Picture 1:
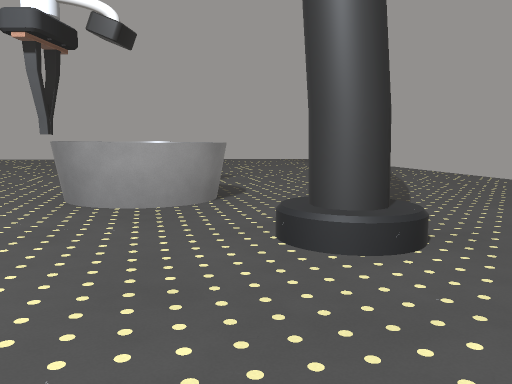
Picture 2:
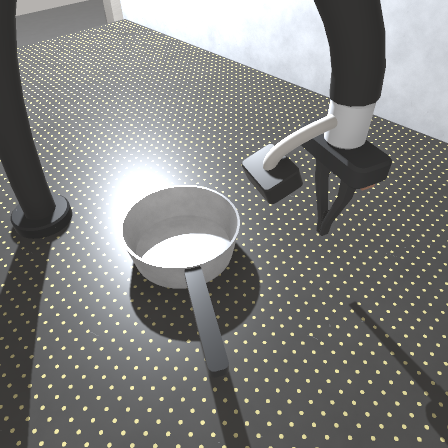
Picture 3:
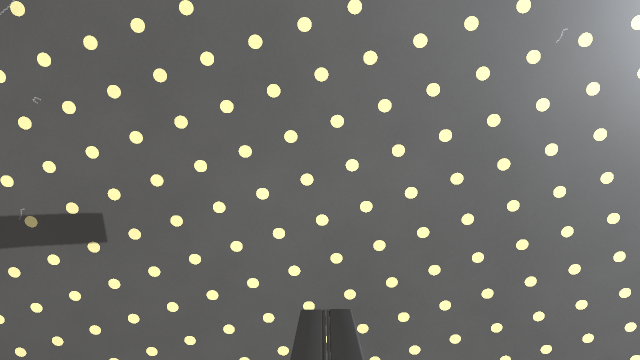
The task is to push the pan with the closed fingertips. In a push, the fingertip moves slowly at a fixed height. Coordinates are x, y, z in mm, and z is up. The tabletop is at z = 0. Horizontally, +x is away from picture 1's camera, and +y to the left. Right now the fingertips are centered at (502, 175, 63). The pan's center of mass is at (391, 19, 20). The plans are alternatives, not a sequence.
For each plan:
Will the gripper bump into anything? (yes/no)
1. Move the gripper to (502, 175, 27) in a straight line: no
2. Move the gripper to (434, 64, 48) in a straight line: yes
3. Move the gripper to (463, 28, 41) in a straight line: yes
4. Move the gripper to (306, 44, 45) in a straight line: yes
